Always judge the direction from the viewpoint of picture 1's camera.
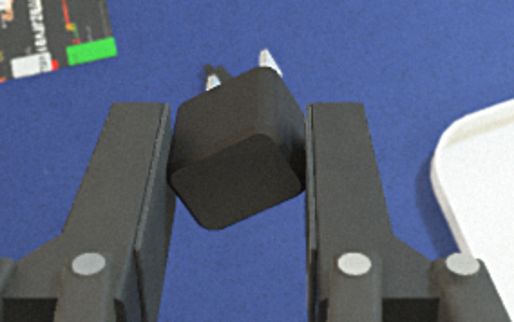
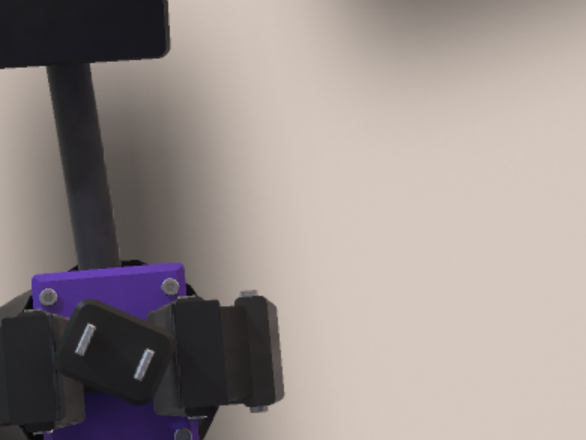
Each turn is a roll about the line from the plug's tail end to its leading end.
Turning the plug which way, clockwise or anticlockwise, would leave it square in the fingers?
Clockwise
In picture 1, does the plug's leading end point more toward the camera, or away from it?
Away
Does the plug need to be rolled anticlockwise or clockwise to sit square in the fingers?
Clockwise
